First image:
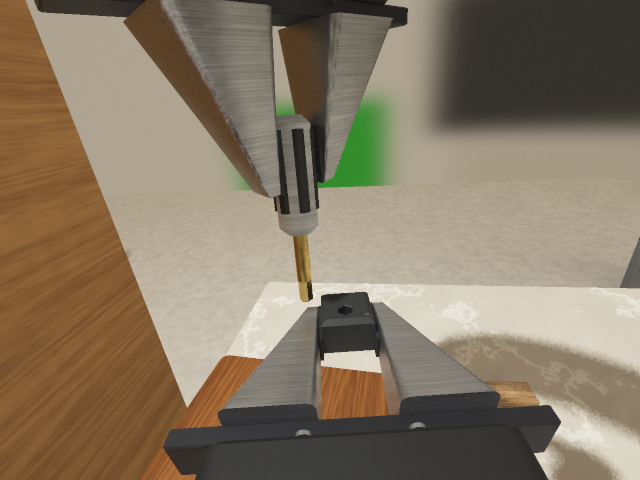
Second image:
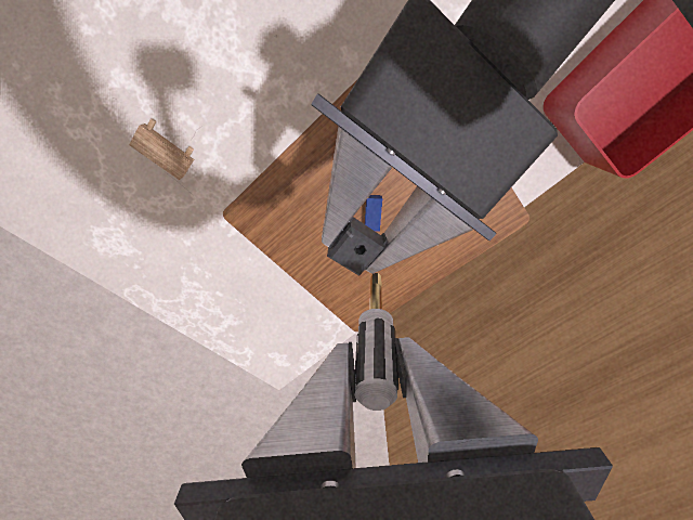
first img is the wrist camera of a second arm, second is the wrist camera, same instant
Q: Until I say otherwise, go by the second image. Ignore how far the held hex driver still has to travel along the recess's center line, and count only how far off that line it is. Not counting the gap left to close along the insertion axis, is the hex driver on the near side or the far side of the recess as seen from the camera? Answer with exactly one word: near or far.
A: far

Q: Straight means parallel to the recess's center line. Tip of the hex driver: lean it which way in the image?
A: Left

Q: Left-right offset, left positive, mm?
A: -7.8 mm

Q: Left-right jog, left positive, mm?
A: 7.8 mm

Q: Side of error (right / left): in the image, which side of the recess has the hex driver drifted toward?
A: Right

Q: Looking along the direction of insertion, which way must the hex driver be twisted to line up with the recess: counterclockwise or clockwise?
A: clockwise

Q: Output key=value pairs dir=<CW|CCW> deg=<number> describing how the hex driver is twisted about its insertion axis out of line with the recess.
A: dir=CCW deg=20

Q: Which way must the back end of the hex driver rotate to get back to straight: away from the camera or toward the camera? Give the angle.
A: Toward the camera, 4°

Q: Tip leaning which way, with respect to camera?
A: Toward the camera.

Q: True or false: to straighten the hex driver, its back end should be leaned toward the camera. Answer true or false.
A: true
